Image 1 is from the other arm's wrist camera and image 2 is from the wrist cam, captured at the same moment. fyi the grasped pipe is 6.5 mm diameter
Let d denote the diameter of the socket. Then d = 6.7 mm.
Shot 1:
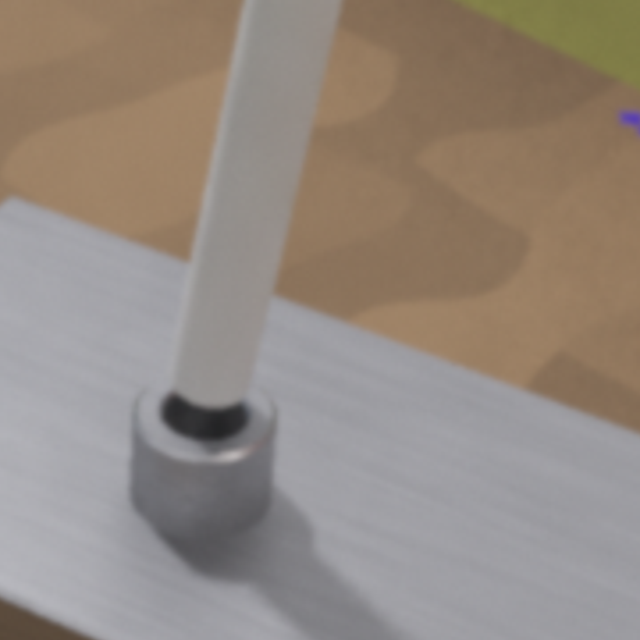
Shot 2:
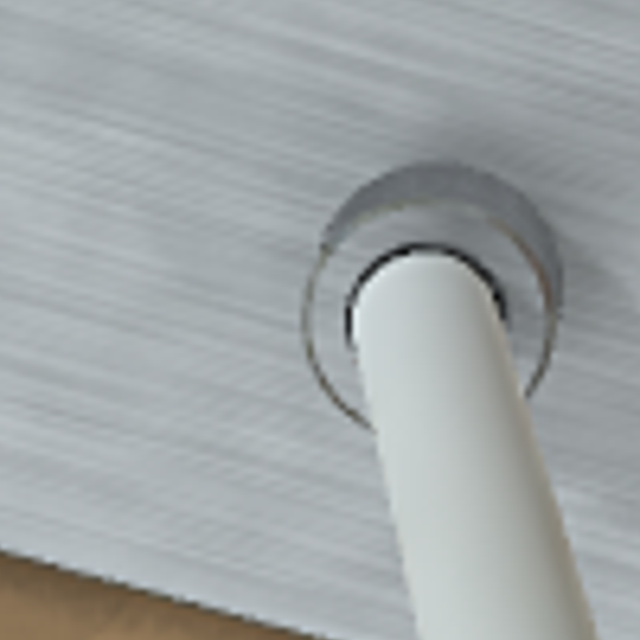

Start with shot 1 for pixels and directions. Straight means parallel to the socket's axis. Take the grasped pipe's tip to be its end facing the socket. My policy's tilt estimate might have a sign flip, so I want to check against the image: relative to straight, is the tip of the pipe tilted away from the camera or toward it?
The tip is tilted away from the camera.
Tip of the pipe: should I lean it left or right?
Right.
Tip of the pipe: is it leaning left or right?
Left.
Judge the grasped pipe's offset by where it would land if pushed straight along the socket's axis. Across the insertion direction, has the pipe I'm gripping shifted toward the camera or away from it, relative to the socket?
It has shifted away from the camera.
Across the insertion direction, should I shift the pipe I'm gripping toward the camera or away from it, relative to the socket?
I should shift it toward the camera.
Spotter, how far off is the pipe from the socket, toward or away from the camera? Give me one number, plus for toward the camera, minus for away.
-1 mm
